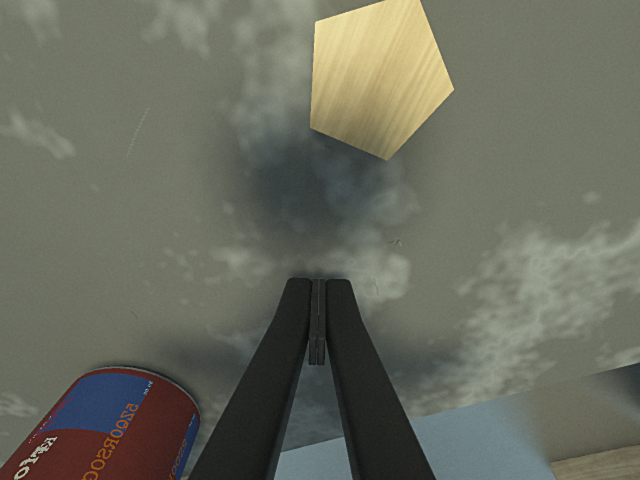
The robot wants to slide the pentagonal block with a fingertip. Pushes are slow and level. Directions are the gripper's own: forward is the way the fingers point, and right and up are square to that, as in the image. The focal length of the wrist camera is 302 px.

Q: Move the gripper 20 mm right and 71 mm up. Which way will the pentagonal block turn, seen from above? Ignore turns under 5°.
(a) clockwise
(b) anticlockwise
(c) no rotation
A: b

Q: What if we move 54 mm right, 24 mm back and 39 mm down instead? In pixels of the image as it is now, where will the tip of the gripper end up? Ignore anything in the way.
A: (464, 421)
